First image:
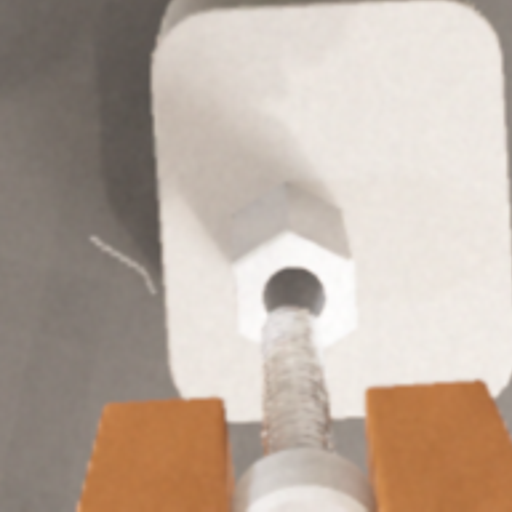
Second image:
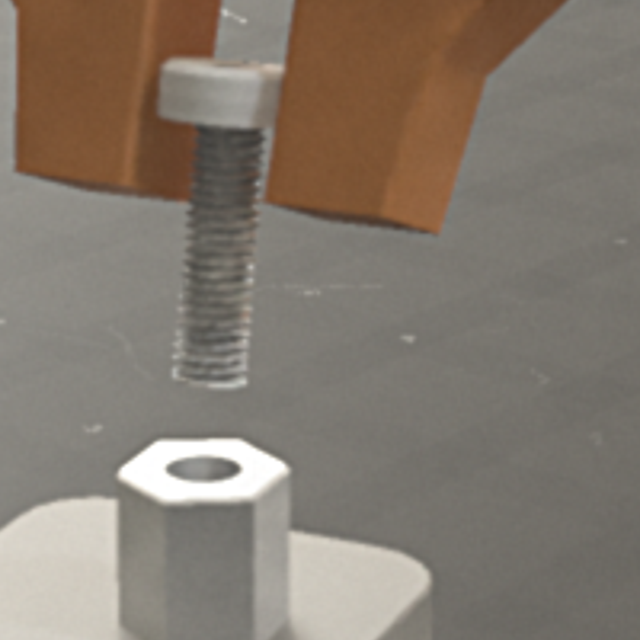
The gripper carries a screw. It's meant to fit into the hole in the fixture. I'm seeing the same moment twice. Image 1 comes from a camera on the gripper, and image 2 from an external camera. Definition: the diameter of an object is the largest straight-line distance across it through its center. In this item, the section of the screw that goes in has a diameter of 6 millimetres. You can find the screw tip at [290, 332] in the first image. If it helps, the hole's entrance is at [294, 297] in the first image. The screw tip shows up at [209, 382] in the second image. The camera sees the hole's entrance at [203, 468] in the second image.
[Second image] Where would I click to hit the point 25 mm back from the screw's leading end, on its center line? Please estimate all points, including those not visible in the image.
[235, 65]

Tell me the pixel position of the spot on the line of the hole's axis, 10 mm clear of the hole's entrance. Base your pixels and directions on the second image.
[202, 350]

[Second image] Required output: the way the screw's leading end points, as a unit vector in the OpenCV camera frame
[-0.08, 0.98, 0.16]

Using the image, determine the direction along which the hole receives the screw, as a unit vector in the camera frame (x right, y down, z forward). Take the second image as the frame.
[0.01, 0.94, 0.33]

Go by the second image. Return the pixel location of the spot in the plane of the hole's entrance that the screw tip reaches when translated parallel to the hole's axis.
[209, 470]

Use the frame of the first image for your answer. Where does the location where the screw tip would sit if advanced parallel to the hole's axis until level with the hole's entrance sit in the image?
[287, 295]

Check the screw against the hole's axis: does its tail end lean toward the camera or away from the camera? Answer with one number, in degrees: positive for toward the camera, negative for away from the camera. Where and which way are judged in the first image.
-11

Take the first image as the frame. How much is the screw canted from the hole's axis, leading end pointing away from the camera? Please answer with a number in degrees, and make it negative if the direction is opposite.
-11

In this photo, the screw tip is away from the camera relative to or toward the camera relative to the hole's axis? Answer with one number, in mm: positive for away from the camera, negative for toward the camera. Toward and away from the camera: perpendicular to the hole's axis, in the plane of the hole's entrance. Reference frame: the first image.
0

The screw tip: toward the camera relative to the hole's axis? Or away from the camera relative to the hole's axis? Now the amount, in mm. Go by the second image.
0 mm

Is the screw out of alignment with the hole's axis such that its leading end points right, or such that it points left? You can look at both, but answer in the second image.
Left

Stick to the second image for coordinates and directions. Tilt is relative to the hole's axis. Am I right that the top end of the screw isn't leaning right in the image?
No
